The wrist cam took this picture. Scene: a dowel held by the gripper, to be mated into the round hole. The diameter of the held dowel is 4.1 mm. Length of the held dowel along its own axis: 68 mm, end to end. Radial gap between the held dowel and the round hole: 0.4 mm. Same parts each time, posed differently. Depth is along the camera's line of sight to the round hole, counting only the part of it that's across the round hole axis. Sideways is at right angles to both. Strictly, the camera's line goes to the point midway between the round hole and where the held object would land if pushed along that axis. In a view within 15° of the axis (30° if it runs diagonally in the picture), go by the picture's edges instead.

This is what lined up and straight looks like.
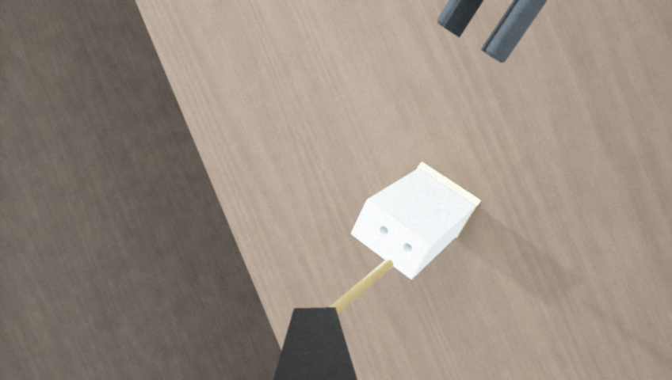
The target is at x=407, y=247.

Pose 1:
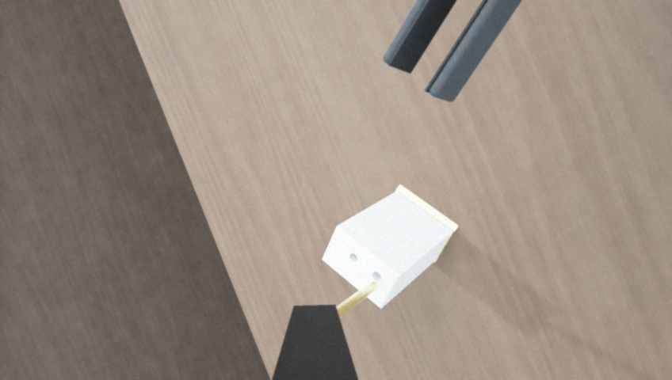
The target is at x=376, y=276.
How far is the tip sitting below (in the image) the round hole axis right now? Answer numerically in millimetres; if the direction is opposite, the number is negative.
2
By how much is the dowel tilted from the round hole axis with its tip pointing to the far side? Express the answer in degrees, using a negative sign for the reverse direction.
15
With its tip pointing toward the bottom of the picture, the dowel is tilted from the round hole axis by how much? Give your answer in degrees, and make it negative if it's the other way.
1
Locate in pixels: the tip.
x=373, y=285
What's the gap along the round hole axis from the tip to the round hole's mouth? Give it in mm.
3 mm

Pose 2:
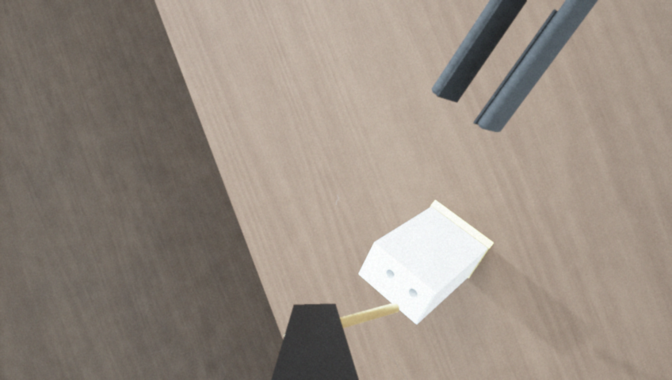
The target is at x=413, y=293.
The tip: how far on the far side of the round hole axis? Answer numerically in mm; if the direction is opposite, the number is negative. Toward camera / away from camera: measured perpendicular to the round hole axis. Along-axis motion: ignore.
0
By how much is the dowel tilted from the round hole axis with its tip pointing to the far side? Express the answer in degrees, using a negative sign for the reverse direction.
14
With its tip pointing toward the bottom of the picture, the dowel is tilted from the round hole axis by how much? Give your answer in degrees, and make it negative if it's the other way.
12
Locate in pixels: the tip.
x=395, y=307
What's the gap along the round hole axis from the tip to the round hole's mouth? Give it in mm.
15 mm

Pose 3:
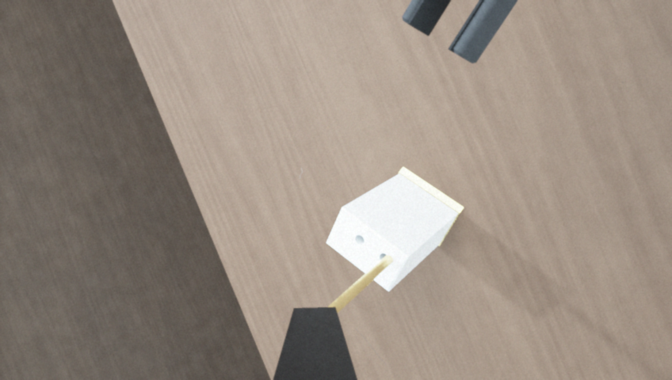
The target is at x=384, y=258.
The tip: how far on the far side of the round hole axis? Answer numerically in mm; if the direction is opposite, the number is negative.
-2
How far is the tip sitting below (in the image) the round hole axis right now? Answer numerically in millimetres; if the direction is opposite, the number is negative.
2
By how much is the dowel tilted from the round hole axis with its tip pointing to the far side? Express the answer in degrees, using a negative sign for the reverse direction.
-1
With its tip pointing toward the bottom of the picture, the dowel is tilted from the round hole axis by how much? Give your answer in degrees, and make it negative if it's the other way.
-1
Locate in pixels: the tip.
x=389, y=259
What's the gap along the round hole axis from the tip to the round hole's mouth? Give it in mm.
0 mm

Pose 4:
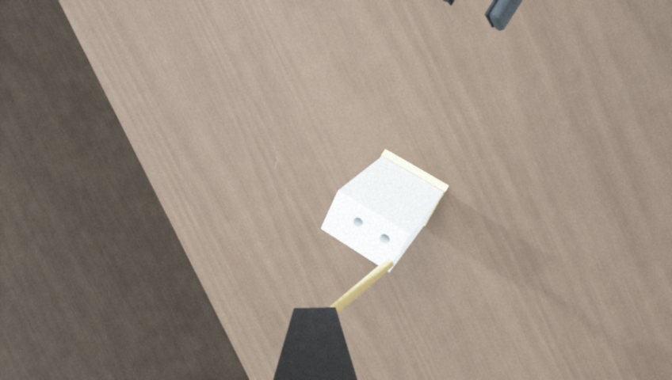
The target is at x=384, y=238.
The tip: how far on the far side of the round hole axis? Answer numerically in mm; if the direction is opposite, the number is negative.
7
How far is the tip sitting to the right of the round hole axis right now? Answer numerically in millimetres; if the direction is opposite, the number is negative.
8
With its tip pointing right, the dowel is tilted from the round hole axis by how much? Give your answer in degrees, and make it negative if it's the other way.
8
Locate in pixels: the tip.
x=389, y=263
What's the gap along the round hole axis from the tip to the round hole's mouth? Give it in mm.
2 mm

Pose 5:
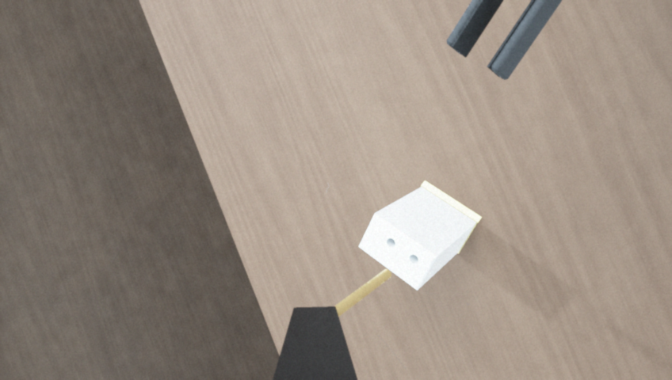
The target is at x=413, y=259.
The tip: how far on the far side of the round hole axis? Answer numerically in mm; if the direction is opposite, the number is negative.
-2
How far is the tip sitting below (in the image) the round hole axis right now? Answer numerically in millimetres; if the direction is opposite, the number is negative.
-2
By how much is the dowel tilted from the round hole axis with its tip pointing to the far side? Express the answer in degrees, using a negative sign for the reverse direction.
1
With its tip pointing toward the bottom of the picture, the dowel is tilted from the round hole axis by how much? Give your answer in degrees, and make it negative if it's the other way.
1
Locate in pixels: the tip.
x=387, y=273
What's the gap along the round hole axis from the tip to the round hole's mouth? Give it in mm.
27 mm

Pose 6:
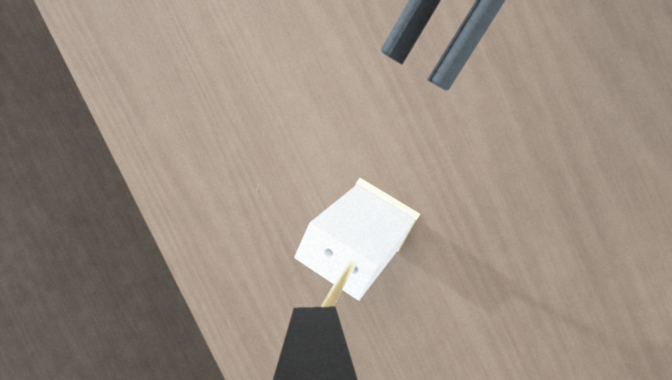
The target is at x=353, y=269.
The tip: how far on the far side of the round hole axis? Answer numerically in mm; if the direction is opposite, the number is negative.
-2
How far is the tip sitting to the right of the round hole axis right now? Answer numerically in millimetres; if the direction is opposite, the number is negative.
-2
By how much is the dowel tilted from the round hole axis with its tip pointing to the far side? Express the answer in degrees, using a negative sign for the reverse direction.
9
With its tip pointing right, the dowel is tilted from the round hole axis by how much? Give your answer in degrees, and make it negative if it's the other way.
-6
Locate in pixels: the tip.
x=351, y=264
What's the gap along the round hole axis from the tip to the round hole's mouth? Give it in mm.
1 mm

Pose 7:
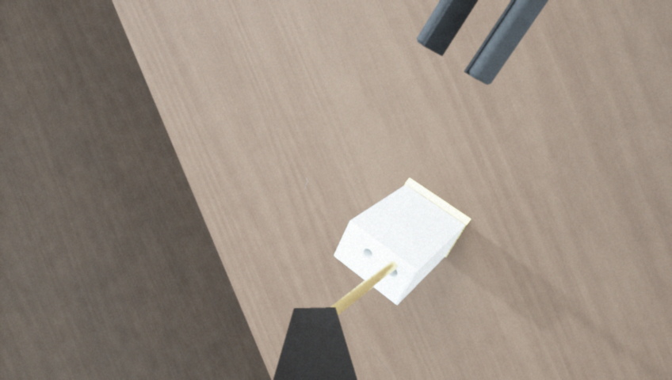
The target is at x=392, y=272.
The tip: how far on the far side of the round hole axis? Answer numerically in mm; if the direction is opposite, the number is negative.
-3
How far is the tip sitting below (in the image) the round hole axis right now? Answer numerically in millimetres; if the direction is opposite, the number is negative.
-2
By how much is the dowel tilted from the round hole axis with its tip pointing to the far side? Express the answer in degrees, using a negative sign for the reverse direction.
-1
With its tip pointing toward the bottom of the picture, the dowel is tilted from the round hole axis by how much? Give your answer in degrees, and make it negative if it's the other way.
2
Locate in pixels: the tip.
x=393, y=264
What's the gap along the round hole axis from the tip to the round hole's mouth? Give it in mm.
0 mm
